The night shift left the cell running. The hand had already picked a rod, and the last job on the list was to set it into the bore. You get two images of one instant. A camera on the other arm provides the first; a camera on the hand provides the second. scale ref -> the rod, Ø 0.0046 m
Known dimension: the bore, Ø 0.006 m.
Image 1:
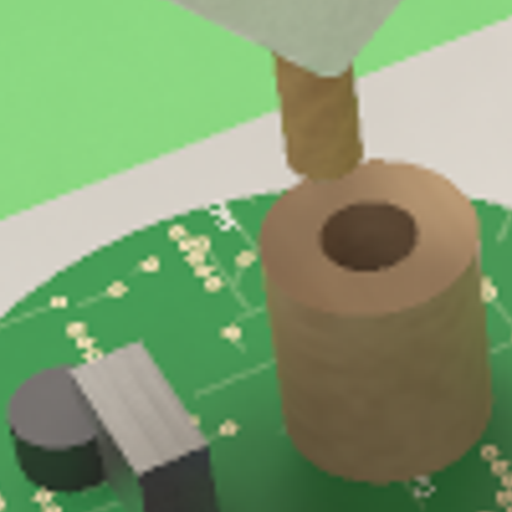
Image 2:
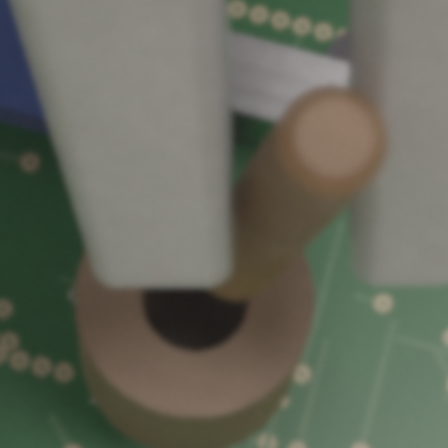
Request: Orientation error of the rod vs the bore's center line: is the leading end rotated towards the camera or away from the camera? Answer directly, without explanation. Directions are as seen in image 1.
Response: Towards
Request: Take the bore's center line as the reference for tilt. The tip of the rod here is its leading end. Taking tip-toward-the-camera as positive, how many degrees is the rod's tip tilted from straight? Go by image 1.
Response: 6 degrees
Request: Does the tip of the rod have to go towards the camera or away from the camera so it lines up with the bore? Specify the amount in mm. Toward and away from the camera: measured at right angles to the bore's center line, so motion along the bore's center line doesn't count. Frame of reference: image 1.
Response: Towards, 0.9 mm
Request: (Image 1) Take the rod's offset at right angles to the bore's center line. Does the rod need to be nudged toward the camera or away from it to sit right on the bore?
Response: Toward it
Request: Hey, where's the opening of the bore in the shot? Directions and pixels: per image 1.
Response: (369, 236)
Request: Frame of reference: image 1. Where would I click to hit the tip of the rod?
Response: (325, 164)
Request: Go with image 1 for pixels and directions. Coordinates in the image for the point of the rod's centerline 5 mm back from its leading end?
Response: (317, 97)
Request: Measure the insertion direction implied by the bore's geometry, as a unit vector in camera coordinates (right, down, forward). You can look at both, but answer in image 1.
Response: [0.01, 0.71, 0.70]
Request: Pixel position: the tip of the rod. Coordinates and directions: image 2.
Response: (235, 259)
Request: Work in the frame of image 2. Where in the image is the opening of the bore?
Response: (195, 298)
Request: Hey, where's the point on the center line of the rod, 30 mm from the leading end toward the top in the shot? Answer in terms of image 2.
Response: (323, 151)
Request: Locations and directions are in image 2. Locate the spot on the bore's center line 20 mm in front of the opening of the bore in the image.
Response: (205, 215)
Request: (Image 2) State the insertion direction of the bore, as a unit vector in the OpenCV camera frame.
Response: [-0.05, 0.20, 0.98]
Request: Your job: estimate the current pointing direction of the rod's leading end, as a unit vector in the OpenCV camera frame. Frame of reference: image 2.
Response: [-0.14, 0.14, 0.98]
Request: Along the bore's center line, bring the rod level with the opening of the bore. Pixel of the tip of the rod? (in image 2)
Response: (231, 280)
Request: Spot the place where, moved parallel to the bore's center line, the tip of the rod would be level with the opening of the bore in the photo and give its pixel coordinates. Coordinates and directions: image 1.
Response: (333, 229)
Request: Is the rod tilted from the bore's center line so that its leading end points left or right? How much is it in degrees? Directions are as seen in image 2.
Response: Left, 5 deg
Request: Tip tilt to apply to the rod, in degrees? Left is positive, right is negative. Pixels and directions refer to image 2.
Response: -5°
